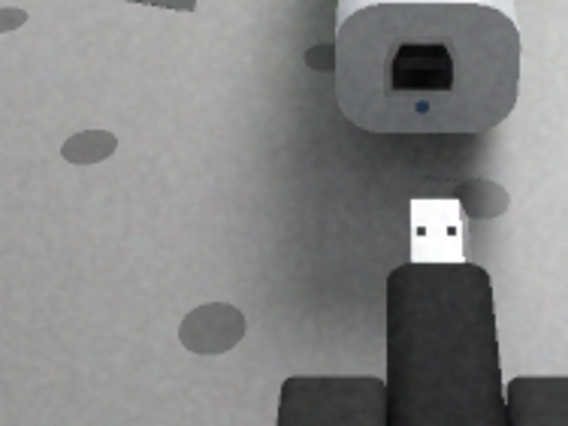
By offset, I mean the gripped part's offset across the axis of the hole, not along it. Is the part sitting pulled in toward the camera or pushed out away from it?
Pushed out away from the camera, 4.1 mm.
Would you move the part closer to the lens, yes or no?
Yes
